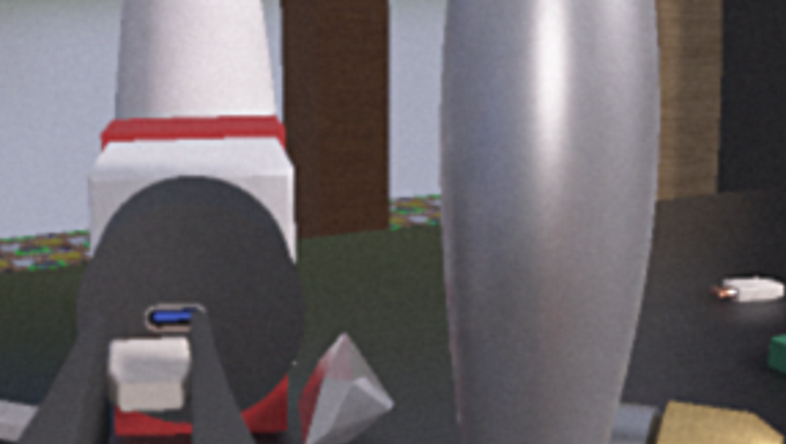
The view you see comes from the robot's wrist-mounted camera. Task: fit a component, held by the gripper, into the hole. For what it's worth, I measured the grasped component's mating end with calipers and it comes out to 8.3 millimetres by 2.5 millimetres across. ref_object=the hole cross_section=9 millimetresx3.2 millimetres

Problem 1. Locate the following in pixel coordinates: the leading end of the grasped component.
(148, 343)

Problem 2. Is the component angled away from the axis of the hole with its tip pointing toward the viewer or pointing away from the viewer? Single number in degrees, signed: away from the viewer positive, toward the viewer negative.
4

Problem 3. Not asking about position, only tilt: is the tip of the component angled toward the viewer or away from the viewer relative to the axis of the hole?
away

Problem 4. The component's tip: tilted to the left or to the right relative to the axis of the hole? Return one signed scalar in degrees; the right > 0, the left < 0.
-3

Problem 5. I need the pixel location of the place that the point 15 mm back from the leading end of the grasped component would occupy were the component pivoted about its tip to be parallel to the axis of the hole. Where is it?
(142, 376)

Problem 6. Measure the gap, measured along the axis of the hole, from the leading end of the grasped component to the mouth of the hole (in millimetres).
0.4

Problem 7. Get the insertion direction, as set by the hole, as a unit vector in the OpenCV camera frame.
[0.02, -0.24, 0.97]

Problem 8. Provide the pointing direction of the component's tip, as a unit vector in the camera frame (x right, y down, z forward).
[-0.04, -0.18, 0.98]

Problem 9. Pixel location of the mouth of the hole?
(175, 317)

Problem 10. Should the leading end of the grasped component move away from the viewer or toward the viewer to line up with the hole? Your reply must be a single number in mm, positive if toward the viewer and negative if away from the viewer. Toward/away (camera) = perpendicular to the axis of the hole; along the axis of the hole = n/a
4.6

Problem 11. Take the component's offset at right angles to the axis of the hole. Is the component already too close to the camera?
No

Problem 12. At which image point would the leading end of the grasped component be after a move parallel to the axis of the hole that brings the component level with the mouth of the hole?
(148, 342)
